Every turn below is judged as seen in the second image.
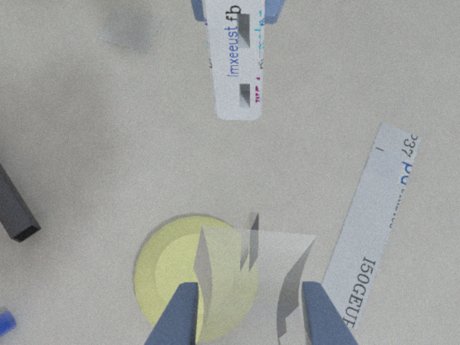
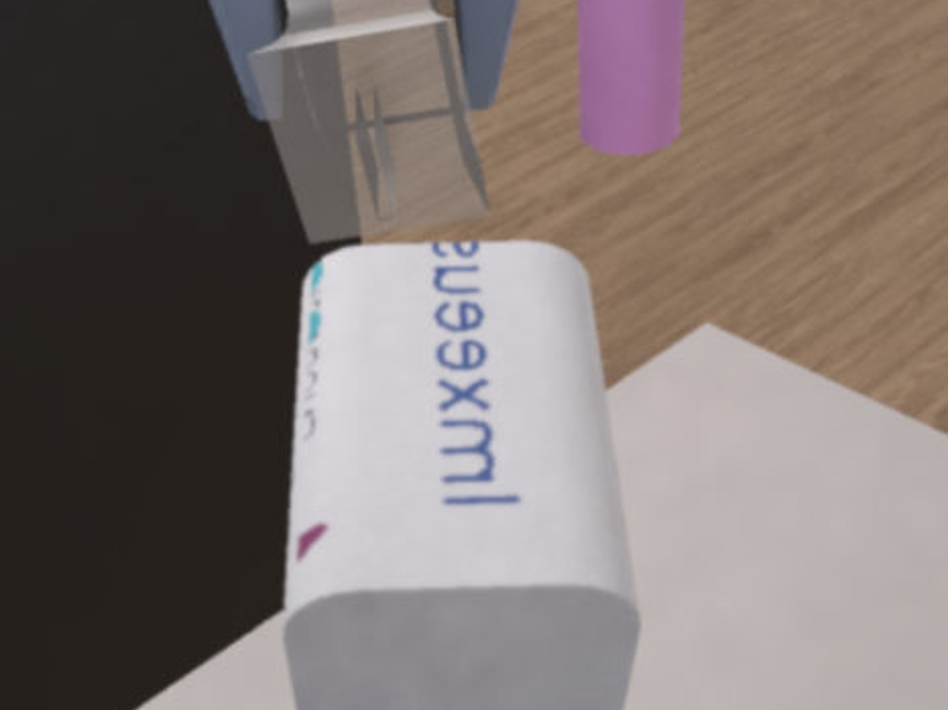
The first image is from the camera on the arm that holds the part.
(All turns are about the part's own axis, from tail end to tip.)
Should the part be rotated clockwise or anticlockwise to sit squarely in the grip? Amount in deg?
10° clockwise

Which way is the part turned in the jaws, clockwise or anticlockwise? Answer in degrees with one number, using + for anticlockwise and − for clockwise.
10

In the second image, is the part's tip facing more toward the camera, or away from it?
Toward
